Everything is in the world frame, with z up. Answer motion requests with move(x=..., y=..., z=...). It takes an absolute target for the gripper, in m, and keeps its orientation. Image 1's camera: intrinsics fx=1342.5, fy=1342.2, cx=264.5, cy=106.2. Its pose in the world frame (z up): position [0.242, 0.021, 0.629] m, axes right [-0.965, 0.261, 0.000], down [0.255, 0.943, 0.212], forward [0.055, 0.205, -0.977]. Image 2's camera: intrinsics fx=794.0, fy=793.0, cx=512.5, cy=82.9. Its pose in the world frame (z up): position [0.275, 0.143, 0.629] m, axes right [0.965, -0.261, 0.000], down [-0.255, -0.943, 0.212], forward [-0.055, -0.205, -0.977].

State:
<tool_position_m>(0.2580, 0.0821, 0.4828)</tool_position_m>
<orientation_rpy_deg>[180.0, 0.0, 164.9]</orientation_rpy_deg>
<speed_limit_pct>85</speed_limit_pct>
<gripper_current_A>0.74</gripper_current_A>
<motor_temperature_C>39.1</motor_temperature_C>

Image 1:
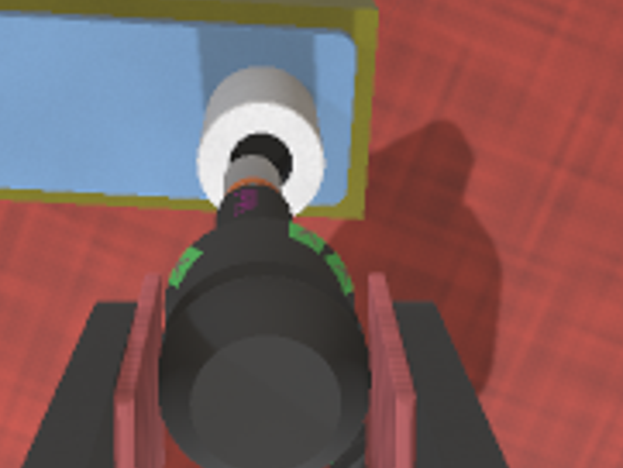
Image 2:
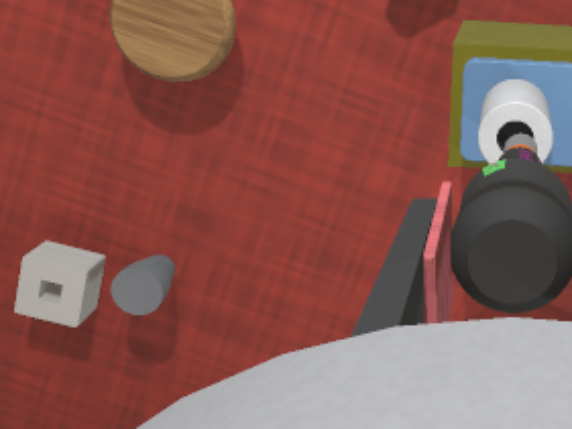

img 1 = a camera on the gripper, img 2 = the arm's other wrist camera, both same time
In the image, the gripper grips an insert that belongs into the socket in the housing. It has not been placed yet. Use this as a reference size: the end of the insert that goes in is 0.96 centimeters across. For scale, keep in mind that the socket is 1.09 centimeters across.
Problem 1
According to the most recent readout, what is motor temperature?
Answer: 39.1 C
